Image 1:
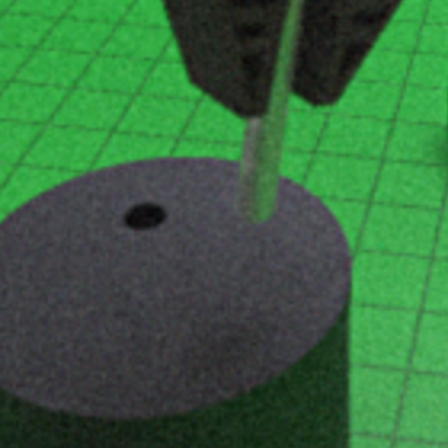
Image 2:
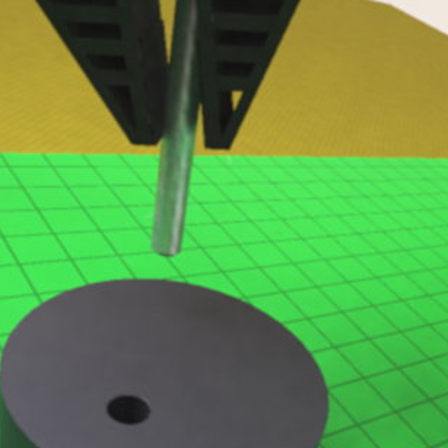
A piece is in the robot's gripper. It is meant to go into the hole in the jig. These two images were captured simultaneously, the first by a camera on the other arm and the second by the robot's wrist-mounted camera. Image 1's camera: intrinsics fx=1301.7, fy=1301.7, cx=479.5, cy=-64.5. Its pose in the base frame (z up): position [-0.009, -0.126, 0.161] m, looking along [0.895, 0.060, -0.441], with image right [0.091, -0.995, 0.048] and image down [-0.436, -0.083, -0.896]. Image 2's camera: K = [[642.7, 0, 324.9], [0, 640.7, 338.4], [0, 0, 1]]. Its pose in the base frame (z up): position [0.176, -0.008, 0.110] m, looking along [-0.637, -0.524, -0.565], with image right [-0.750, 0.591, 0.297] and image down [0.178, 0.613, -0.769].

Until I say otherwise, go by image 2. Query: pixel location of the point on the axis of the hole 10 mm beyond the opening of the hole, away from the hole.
x=138, y=358
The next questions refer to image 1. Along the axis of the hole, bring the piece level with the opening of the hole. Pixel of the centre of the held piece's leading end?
x=256, y=293
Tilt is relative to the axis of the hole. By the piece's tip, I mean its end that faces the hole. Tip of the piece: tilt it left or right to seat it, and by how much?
Right by 7°
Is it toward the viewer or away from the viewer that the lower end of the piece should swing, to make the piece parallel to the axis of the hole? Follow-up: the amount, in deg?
toward, 3 degrees
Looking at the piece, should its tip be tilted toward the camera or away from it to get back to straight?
toward
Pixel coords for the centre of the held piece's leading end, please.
x=253, y=213
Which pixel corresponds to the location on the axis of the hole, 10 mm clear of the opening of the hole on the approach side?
x=140, y=159
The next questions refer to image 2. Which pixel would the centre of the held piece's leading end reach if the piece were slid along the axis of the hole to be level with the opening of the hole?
x=153, y=315
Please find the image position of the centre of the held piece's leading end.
x=165, y=252
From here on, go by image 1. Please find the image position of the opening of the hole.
x=144, y=215
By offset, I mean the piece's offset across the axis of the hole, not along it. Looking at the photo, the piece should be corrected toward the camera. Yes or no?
No
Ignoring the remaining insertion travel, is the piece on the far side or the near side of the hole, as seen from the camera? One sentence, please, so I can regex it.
It is on the near side.
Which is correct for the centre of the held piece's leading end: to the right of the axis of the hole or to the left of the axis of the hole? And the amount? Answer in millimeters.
right, 14.6 mm
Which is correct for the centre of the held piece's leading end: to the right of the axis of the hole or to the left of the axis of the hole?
right
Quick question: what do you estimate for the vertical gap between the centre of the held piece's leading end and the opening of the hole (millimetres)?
13.6 mm
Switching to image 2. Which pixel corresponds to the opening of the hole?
x=129, y=408
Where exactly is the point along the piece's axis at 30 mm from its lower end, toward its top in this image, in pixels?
x=187, y=64
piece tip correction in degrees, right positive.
-3
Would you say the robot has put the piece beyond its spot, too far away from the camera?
Yes
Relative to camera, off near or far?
Far
